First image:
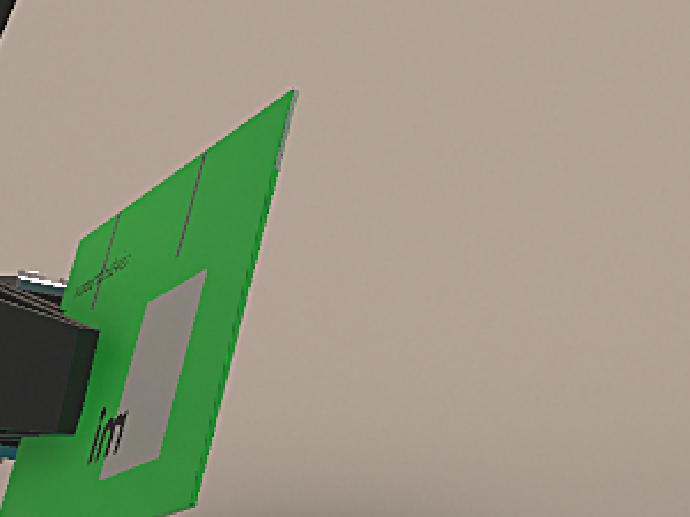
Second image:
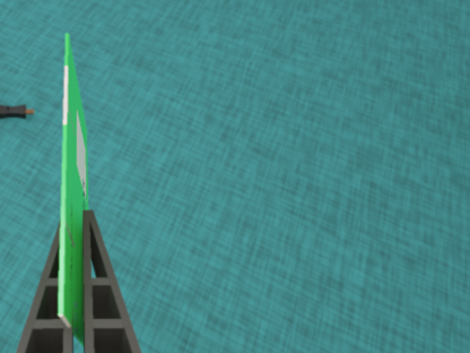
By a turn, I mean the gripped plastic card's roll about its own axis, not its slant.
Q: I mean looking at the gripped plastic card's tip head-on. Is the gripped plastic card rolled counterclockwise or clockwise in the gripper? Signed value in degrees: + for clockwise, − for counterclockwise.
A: +7
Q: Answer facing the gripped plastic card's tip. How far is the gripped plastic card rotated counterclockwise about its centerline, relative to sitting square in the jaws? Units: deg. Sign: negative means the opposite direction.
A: -7
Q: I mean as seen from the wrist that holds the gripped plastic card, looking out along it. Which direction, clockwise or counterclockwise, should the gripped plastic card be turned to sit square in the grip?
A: clockwise
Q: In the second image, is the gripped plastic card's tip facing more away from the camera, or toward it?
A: away
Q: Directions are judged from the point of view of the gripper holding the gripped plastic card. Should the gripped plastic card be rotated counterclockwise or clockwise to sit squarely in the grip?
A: clockwise
